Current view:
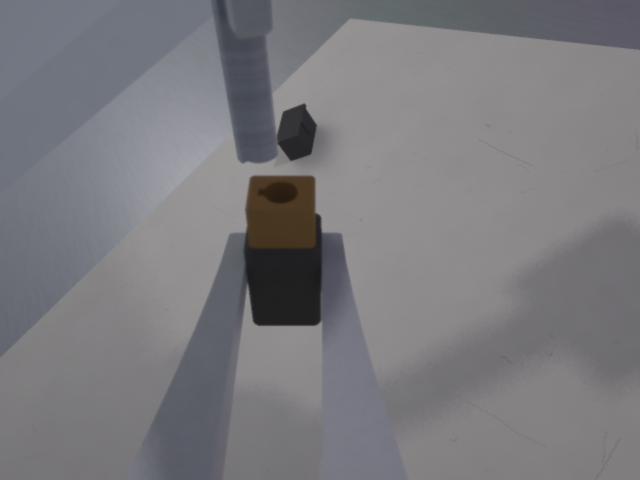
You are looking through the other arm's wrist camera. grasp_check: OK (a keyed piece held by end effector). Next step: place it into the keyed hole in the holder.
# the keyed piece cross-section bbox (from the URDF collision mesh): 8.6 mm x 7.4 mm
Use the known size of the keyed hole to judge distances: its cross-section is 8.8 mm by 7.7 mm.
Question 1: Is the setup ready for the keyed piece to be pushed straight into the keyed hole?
No. Tilt the keyed piece's tail end 2° right, pivoting on its tip. Roll it 37° clockwise, as seen from its tail end. Shift the keyed piece 3.8 mm right. Then guide it straight in.

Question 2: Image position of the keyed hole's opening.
(281, 191)

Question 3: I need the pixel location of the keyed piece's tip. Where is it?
(260, 152)

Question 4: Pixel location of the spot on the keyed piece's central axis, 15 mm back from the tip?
(251, 86)

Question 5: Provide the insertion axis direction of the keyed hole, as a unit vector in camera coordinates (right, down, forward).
[0.00, 0.72, 0.69]

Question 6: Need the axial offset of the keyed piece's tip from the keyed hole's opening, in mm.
10.7

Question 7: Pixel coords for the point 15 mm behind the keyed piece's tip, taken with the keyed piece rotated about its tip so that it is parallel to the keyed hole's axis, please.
(254, 86)

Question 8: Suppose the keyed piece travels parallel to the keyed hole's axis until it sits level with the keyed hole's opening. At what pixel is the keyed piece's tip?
(264, 193)
